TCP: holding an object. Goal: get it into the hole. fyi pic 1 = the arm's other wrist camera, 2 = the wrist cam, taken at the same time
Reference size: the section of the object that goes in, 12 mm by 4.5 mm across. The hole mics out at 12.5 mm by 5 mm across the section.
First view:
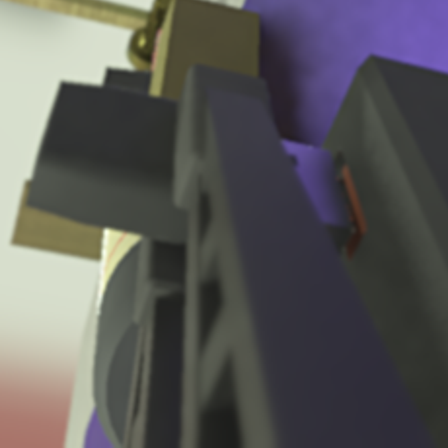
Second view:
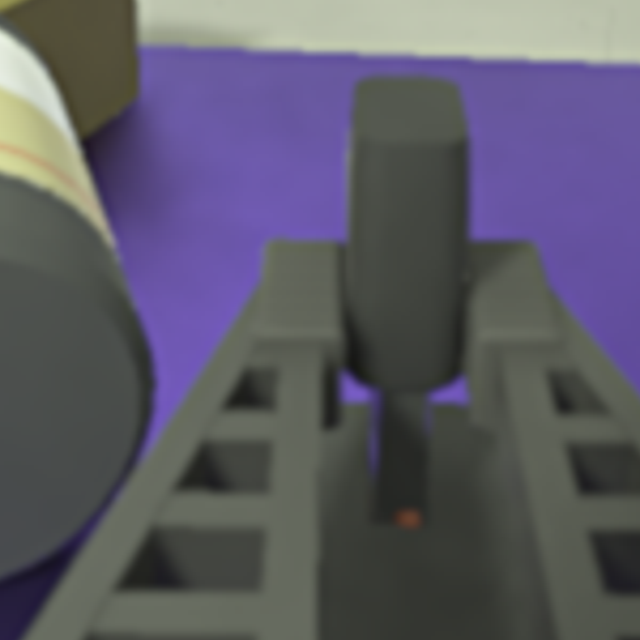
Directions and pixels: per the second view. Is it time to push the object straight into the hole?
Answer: Yes. It's lined up and straight, so guide it straight in.
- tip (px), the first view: [335, 201]
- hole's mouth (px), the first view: [344, 201]
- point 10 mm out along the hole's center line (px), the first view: [259, 183]
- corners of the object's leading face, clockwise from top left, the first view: [331, 150], [356, 228], [339, 259], [317, 178]
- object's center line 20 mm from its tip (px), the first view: [161, 164]
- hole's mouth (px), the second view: [397, 476]
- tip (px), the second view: [395, 466]
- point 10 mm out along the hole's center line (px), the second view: [401, 374]
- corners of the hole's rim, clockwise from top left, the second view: [366, 431], [423, 431], [432, 526], [369, 525]
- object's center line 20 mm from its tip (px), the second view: [403, 255]
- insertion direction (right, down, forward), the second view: [-0.01, 0.94, 0.33]
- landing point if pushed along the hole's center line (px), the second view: [395, 476]
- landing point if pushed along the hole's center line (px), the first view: [343, 203]
